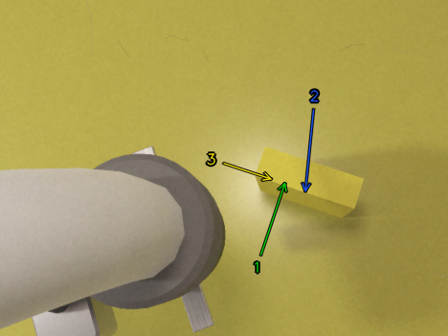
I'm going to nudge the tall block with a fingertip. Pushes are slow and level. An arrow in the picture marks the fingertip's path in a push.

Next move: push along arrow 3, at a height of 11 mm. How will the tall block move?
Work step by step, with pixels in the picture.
The push goes from (223, 163) to (270, 178).
In the picture, it goes mostly right.
The center of mass is at (307, 185). Projected to the push's height, it's at (305, 190).
The push's line passes through the center of mass.
Pushing right, through the center of mass, slides it with almost no turn.
Answer: It slides along with almost no turn.
